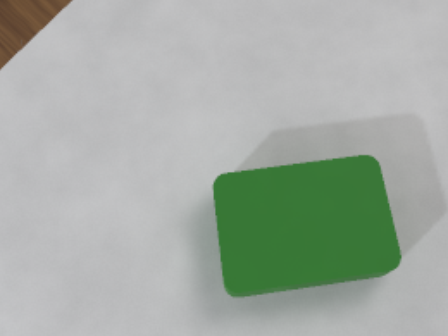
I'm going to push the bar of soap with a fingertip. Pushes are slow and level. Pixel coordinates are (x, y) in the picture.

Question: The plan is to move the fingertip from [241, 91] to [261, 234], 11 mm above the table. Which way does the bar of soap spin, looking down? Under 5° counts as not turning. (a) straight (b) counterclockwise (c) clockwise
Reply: b
